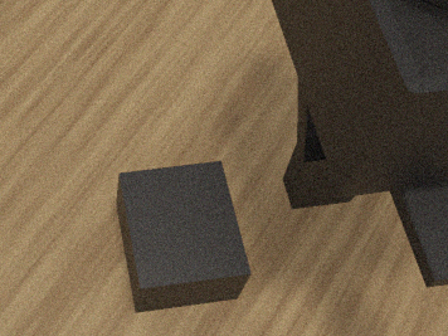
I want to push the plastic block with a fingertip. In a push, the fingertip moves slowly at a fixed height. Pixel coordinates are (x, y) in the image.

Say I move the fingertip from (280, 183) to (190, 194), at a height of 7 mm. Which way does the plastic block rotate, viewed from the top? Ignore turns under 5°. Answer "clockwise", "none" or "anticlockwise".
anticlockwise
